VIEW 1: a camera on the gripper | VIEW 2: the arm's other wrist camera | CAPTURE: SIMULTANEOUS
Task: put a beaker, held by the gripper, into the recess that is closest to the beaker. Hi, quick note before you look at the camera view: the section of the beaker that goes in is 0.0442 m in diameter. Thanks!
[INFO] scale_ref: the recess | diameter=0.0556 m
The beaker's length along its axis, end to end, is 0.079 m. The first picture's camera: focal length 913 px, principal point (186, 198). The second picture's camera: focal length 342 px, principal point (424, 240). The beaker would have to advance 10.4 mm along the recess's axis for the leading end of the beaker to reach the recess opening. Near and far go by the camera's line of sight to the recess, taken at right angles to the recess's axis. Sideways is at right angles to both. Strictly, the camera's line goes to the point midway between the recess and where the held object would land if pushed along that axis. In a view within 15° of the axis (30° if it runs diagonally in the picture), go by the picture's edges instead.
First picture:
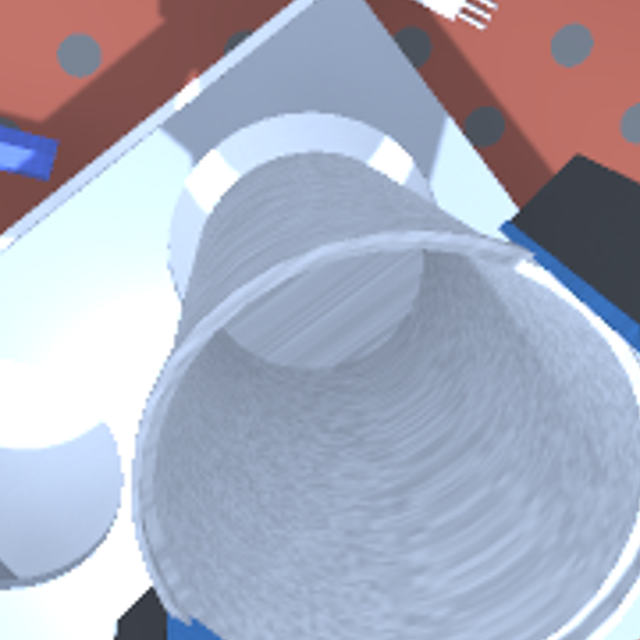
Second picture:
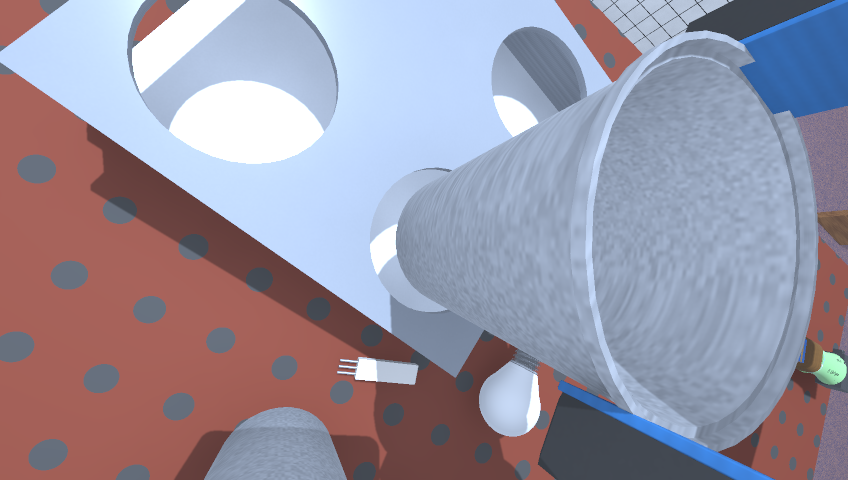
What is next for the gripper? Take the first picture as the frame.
It's lined up and straight, so slide it straight in.
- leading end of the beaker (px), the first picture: (311, 264)
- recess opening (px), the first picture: (305, 248)
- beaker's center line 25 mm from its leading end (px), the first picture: (330, 311)
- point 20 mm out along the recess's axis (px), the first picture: (317, 281)
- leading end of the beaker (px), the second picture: (454, 240)
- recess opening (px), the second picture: (440, 240)
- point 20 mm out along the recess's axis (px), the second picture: (469, 240)
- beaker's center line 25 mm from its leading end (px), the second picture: (497, 241)
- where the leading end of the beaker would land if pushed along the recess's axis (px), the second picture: (440, 240)
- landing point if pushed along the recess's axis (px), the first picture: (305, 248)
